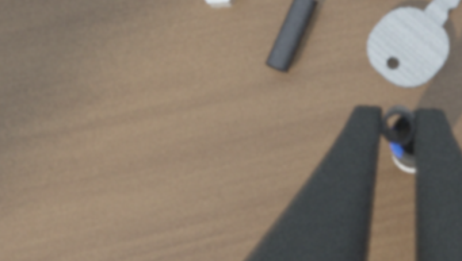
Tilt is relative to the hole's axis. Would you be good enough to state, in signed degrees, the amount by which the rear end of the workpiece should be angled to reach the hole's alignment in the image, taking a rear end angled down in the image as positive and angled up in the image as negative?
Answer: -12°

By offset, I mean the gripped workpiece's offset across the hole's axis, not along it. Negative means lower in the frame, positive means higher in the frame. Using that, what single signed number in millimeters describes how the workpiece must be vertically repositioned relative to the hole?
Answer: -3.7 mm

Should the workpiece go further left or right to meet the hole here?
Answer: right
